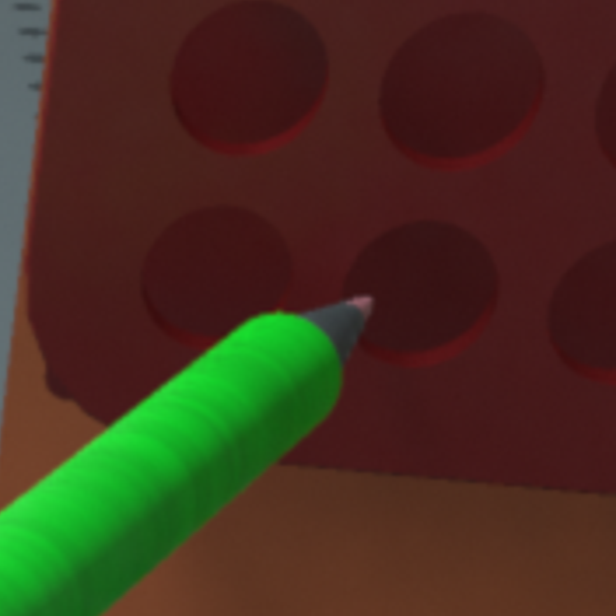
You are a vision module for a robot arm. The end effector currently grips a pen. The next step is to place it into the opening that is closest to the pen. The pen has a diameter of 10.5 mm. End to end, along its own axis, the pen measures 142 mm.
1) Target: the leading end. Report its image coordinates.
(367, 302)
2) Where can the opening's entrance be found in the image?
(419, 294)
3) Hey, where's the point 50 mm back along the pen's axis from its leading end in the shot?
(150, 482)
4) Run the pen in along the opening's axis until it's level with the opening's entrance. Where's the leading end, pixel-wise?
(367, 301)
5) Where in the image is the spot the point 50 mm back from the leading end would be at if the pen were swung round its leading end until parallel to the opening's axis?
(383, 516)
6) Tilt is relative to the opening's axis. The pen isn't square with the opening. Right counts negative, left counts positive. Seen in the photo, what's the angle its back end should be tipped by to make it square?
-19°
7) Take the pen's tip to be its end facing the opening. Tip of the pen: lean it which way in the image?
Left
